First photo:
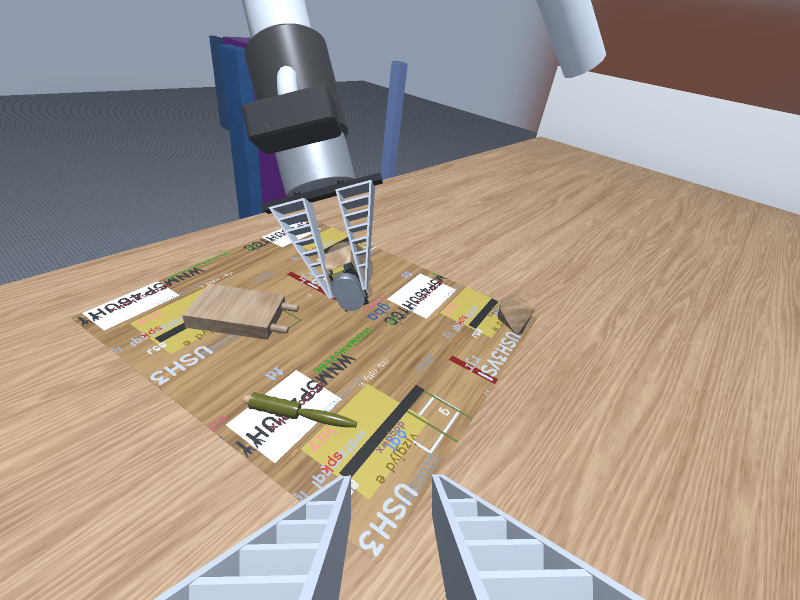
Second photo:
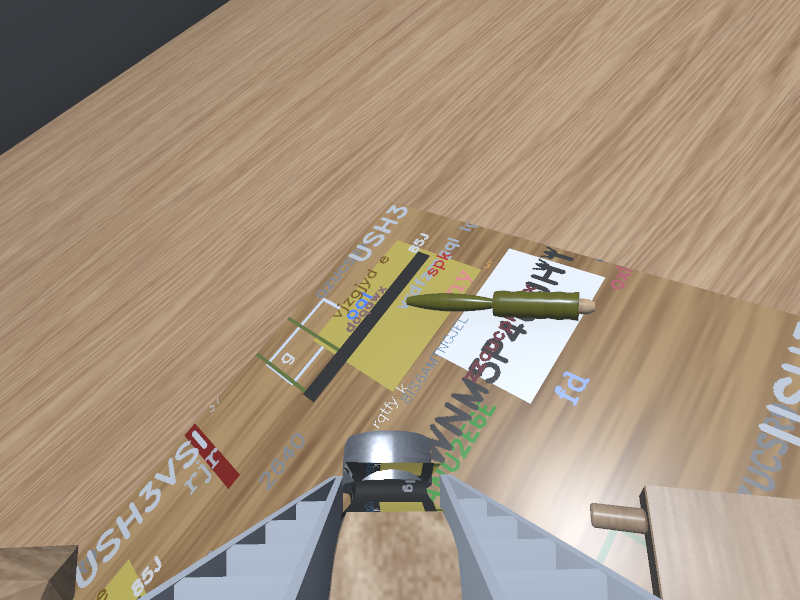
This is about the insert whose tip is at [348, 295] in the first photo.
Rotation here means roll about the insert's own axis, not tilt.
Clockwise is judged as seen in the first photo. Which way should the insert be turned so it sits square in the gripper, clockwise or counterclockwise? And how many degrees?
7 degrees clockwise
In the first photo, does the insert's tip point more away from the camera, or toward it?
toward
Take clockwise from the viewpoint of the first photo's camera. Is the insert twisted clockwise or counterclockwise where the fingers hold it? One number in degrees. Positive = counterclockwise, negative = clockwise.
7
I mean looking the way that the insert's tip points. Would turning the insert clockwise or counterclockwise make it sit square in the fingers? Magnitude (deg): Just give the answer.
7 degrees counterclockwise
